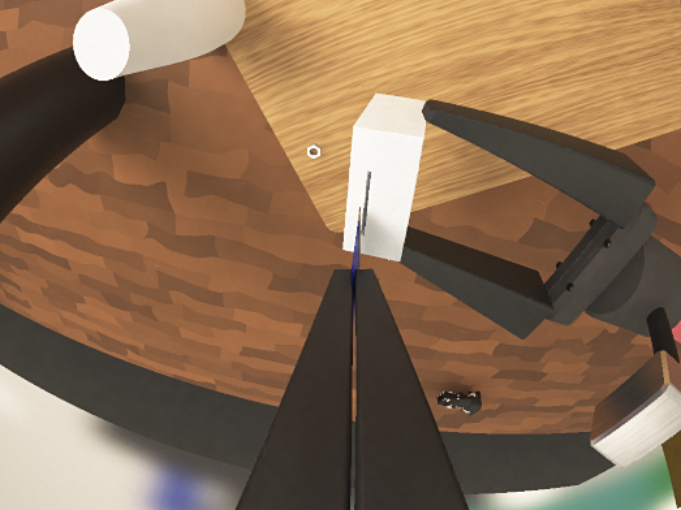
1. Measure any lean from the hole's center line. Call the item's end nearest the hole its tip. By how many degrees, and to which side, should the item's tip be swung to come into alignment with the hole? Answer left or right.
8 degrees, right

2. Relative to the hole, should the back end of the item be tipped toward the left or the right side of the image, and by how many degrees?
Toward the left side, 8 degrees

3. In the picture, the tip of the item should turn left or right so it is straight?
right

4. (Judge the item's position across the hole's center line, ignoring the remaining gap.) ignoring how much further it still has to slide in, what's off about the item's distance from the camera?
it's too far

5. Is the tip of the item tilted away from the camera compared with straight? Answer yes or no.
yes

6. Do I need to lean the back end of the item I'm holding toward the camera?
No.

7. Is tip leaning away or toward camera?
away

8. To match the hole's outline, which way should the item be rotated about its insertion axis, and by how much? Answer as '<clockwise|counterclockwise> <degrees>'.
clockwise 6

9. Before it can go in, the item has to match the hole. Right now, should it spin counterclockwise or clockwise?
clockwise

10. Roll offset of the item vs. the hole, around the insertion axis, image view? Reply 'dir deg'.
ccw 6
